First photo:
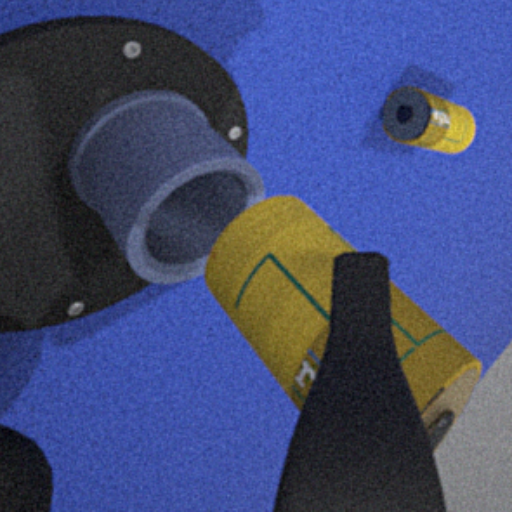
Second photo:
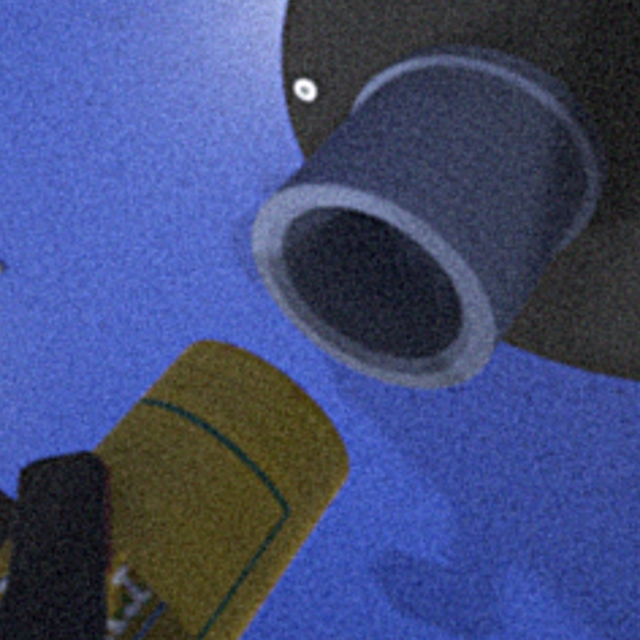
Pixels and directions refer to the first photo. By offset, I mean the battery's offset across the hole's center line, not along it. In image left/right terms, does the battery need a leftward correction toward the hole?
Yes
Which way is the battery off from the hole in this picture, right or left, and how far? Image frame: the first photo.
Right, 7.2 mm
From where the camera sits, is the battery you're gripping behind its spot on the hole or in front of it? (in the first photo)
In front
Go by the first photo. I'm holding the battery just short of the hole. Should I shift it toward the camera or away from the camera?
I should shift it away from the camera.
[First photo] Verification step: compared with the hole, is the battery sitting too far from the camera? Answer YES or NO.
NO
